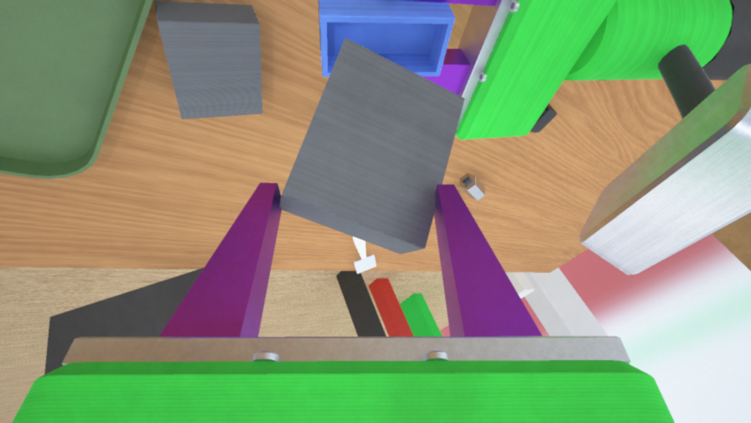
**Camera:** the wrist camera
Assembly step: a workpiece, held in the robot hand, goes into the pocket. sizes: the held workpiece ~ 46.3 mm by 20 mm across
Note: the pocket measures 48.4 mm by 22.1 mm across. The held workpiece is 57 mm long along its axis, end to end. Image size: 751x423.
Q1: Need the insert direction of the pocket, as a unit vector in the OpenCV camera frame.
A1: [-0.13, -0.83, 0.55]

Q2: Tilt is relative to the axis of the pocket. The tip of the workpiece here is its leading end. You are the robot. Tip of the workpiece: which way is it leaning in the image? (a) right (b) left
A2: a

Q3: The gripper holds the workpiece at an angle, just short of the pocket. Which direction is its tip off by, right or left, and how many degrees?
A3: Right, 27.6 degrees

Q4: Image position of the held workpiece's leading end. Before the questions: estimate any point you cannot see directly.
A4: (397,83)

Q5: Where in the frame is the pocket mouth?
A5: (385,49)

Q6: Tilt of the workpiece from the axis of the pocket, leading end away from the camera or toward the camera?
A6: toward

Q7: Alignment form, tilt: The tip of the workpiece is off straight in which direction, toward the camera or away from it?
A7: The tip is off straight by 9.8° toward the camera.

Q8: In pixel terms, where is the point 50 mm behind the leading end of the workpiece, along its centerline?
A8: (355,207)

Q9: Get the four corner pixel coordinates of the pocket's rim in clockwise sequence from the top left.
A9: (326,22), (448,23), (435,72), (327,72)

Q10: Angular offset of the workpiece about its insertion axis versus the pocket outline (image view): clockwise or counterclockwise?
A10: clockwise

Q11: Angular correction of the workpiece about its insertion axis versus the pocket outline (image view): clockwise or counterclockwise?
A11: counterclockwise

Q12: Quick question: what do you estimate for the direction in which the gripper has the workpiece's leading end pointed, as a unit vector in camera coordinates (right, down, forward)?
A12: [0.29, -0.91, 0.29]

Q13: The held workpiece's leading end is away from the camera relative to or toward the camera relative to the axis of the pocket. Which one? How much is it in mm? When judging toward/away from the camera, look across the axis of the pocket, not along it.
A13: toward, 3.0 mm

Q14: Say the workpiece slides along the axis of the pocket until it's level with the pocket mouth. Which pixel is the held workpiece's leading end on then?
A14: (386,42)

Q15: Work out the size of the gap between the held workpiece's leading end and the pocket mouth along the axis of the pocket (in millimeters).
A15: 26.7 mm

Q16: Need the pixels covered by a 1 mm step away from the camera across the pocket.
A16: 2.2

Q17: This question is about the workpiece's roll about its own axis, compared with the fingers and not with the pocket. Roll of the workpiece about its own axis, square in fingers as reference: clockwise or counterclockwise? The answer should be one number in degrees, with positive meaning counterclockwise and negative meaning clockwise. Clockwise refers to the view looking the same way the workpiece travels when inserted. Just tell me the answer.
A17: -17.5

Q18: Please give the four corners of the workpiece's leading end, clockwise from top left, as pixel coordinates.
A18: (345,36), (465,97), (438,121), (333,70)
